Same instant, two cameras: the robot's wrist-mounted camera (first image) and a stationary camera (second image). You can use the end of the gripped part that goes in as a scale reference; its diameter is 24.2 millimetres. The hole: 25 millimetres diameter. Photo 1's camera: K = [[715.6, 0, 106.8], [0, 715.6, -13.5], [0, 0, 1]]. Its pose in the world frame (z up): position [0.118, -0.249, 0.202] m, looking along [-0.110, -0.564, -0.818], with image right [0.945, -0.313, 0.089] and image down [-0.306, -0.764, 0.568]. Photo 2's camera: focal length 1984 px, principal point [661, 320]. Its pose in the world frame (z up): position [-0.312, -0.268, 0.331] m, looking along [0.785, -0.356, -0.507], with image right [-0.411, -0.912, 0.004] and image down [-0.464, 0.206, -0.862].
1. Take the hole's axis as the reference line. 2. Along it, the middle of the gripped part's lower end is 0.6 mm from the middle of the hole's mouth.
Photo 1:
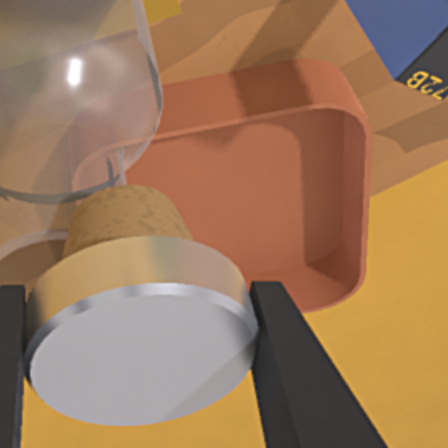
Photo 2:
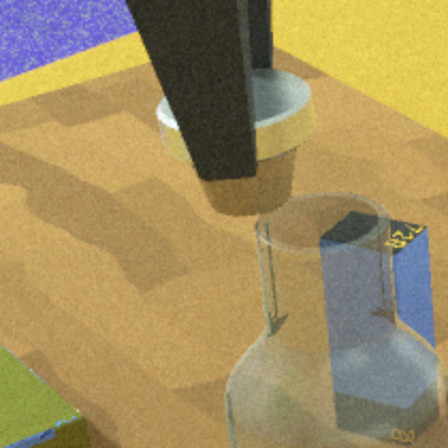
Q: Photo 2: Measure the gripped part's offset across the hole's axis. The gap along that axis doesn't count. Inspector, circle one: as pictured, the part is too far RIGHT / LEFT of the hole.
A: Left

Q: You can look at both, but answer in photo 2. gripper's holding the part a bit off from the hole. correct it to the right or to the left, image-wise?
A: to the right

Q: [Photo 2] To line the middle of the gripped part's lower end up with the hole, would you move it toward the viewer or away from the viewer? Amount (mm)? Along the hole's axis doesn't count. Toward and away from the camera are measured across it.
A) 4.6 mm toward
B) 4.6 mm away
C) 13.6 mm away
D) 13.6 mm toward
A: D

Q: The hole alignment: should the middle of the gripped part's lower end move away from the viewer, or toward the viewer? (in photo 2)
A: Toward

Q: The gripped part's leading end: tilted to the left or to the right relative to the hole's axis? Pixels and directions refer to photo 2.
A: Right

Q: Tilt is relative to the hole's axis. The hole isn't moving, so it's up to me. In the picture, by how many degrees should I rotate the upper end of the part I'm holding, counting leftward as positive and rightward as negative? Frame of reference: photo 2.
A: -3°

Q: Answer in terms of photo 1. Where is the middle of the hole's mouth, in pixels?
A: [58, 281]

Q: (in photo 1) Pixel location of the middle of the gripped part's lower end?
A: [124, 222]

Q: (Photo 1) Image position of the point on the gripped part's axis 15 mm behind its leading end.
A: [135, 301]

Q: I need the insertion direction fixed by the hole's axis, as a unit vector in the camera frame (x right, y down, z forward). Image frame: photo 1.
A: [-0.09, -0.57, 0.82]

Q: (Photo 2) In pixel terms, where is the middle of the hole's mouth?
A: [322, 220]

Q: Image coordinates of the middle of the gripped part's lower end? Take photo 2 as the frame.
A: [250, 197]

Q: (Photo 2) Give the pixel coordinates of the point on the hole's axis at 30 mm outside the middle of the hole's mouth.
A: [310, 98]

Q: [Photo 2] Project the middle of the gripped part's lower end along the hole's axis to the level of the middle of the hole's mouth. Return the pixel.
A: [251, 200]

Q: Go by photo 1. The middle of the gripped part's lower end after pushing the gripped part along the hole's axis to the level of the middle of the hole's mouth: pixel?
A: [123, 219]
